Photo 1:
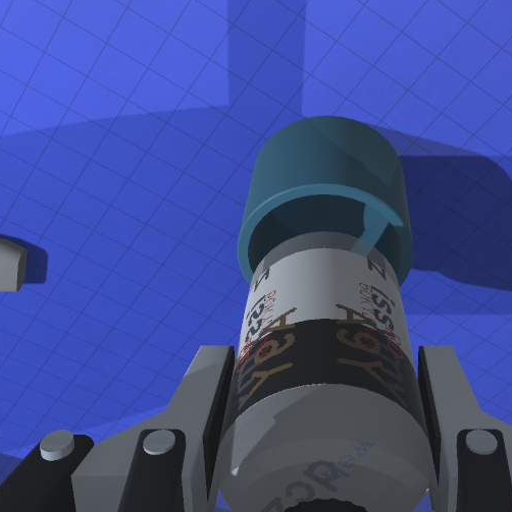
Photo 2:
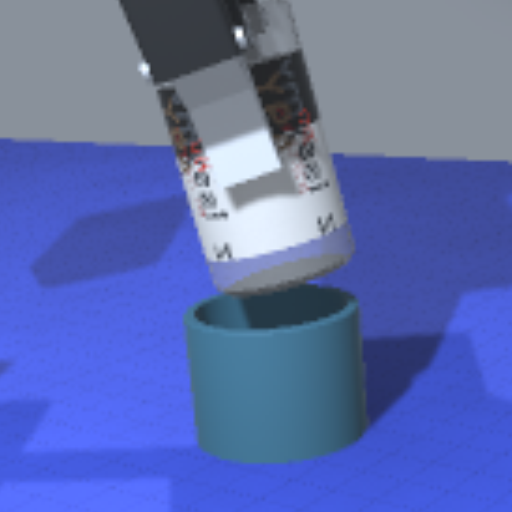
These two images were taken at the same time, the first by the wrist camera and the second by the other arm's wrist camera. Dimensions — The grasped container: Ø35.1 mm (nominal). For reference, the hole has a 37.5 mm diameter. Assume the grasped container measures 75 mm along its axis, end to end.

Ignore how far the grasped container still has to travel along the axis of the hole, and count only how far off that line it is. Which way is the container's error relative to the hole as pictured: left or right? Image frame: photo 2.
Right
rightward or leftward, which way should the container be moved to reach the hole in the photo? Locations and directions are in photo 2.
leftward
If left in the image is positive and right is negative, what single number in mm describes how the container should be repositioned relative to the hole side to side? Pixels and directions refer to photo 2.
+4.5 mm
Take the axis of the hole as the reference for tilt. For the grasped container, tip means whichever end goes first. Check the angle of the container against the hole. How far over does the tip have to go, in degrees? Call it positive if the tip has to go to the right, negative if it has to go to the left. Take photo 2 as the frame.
-11°
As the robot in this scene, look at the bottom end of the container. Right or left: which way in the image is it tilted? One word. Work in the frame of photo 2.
right
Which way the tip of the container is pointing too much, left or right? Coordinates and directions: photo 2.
It points too much to the right.
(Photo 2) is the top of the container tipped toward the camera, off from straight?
no
